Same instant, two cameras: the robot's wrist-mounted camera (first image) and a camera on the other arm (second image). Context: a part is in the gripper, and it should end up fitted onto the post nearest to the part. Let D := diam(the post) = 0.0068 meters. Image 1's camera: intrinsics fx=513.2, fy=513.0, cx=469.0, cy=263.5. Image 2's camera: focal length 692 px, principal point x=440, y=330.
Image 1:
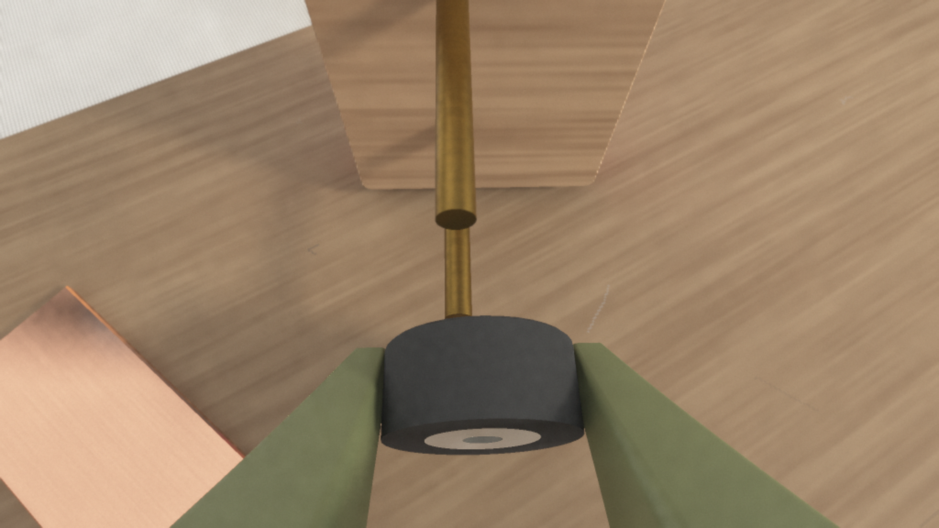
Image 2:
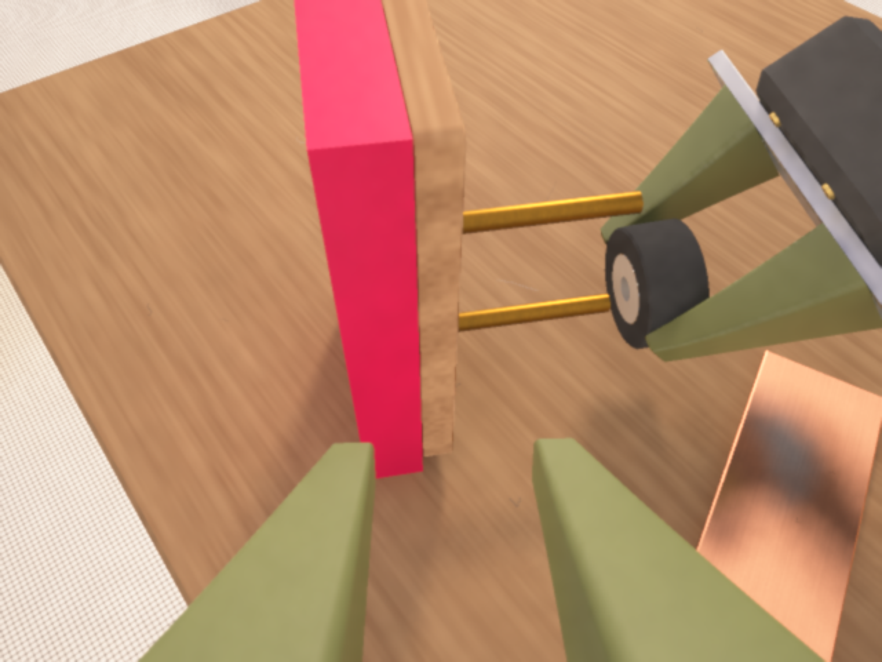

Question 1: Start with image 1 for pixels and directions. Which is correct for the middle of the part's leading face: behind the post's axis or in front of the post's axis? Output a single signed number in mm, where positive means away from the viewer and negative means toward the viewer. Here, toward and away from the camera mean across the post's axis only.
-0.4

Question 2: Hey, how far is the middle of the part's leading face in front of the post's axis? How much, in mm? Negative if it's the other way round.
0.4

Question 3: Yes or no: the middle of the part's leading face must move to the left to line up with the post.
Yes

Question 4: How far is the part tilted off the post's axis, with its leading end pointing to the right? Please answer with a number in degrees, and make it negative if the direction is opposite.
0

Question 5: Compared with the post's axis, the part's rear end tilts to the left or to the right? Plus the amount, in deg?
0 deg

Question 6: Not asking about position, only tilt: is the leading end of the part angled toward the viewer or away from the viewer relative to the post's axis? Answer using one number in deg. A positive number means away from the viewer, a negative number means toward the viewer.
3

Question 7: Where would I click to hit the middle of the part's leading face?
x=478, y=350

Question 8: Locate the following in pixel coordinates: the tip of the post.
x=458, y=318

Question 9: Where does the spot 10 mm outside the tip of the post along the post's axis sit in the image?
x=459, y=357

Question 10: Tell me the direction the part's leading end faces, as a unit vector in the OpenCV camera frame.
[-0.03, -0.88, 0.48]

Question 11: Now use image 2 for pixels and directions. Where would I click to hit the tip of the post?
x=606, y=302

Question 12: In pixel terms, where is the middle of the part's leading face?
x=625, y=289

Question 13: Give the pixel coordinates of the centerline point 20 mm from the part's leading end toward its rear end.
x=678, y=280

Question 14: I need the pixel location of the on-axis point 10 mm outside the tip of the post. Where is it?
x=633, y=299

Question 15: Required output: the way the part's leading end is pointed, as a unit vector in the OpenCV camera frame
[-0.98, 0.17, -0.07]

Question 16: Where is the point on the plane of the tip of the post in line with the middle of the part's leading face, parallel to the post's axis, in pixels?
x=603, y=291

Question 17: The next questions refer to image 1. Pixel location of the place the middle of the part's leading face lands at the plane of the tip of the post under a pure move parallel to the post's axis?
x=477, y=317

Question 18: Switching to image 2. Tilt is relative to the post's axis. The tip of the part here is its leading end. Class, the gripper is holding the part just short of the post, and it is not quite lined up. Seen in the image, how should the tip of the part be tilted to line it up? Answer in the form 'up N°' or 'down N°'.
up 2°

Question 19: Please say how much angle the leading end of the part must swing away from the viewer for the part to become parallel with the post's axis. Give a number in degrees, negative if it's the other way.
-2
